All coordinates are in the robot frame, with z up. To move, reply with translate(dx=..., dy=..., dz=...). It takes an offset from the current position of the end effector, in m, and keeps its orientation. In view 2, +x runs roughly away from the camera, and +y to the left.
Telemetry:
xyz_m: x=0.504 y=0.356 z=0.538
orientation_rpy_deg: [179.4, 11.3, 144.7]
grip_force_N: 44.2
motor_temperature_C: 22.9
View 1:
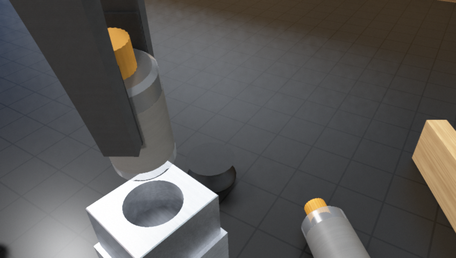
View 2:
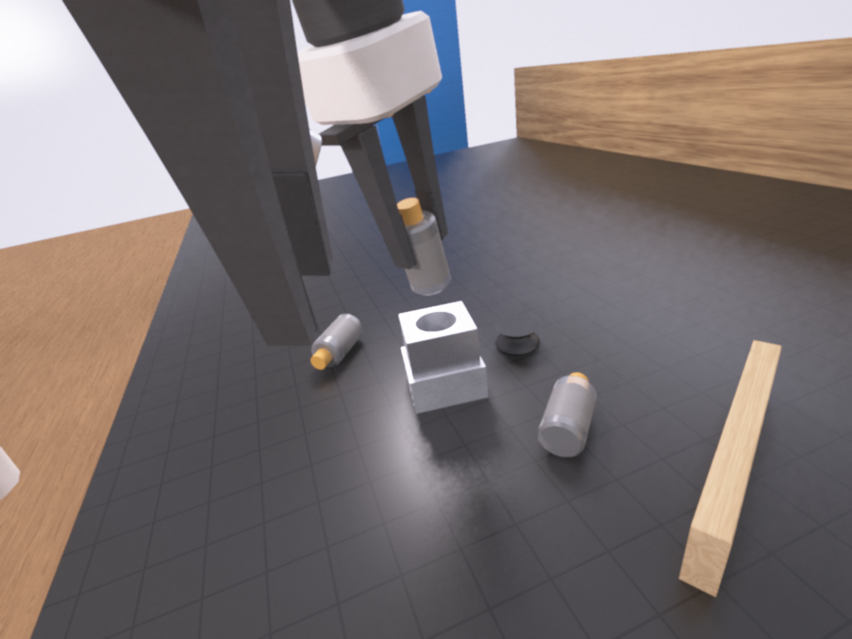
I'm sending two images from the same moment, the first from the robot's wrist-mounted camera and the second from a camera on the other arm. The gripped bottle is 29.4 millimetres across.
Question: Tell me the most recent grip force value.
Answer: 44.2 N
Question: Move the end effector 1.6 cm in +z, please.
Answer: translate(dx=0.000, dy=0.000, dz=0.016)
